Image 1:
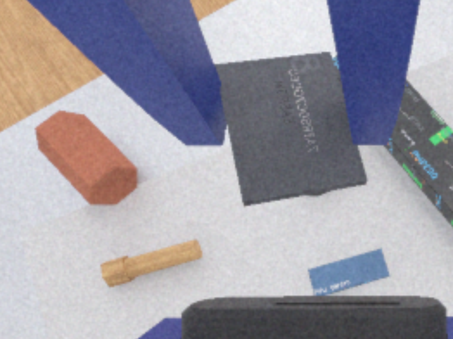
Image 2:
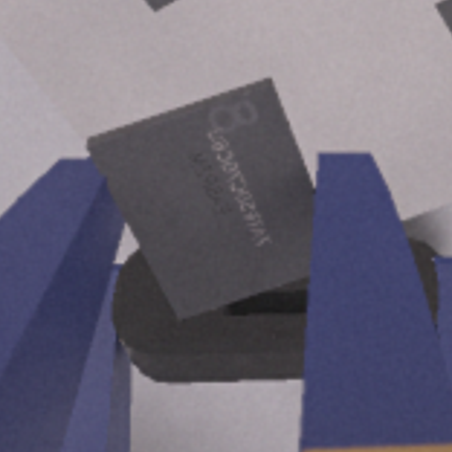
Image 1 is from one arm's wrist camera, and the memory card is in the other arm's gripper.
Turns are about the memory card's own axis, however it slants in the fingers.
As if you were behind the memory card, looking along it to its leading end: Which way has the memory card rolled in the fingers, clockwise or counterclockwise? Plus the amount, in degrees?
Counterclockwise, 9°
